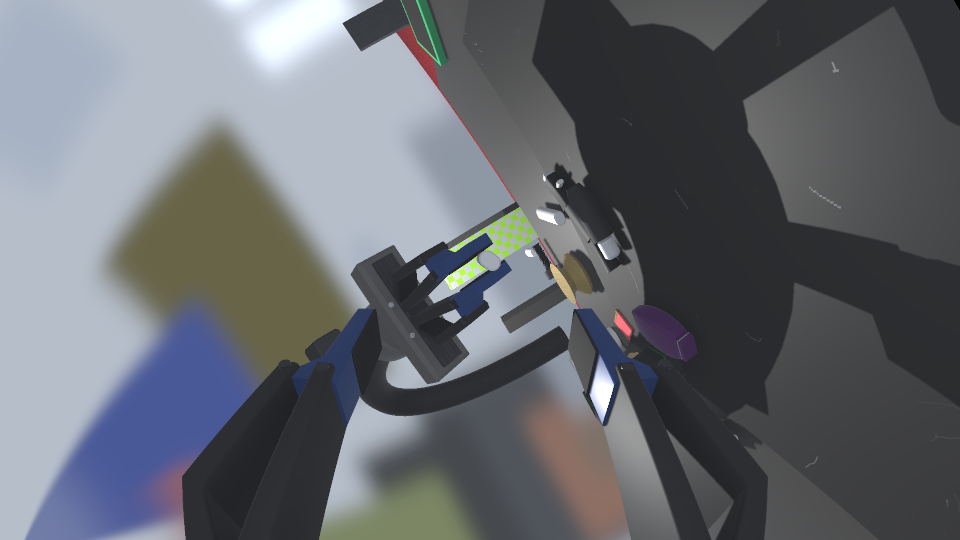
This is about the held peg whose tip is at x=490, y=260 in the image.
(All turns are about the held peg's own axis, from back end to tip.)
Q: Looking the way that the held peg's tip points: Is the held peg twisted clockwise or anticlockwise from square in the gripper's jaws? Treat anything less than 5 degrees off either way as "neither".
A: Clockwise

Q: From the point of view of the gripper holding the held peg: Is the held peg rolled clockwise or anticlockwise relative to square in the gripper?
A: Clockwise

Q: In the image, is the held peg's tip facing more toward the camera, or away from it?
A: Toward

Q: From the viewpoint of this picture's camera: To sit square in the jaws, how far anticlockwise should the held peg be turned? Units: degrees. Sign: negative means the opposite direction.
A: -17

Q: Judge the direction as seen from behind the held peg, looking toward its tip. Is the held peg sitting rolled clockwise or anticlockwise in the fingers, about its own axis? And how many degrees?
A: Clockwise, 17 degrees
